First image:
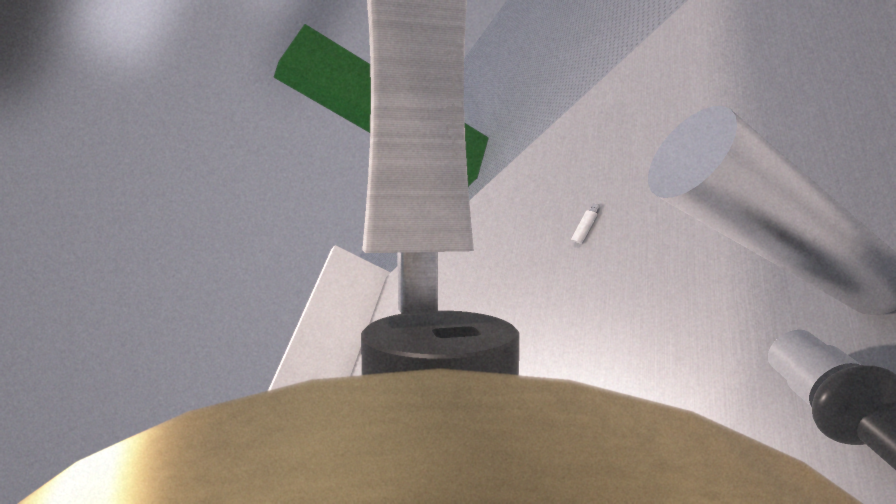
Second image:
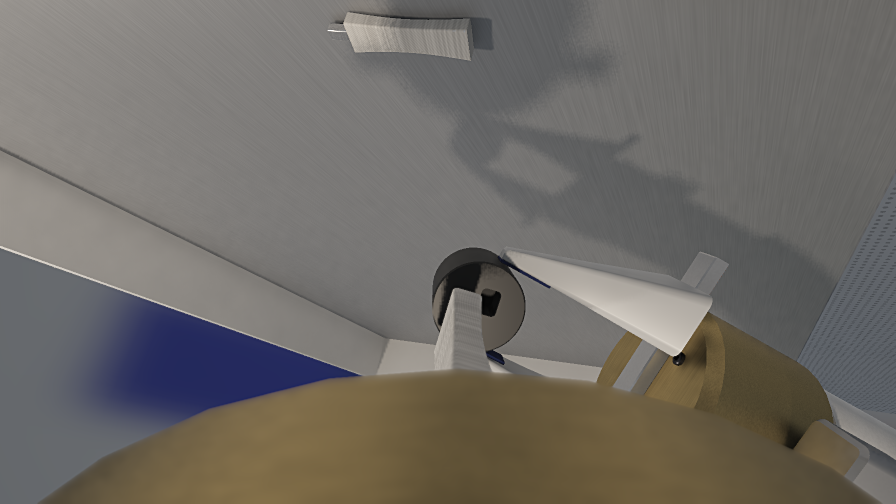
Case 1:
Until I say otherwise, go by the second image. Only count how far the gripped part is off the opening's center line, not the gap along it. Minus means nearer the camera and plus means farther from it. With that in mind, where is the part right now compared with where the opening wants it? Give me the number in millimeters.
+0.6 mm

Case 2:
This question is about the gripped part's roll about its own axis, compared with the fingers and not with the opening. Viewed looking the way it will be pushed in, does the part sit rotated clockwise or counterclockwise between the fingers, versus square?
clockwise

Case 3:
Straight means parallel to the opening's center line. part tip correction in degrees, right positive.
-1.8

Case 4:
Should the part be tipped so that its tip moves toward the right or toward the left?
Its tip should move toward the left.

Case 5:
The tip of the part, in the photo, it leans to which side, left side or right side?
right

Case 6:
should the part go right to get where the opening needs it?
yes

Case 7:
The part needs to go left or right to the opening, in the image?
Right

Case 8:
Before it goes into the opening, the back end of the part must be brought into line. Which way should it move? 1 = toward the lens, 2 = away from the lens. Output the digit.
2

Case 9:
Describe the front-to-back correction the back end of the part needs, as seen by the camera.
Leaning away from the camera

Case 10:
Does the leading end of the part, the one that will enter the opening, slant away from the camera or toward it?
away
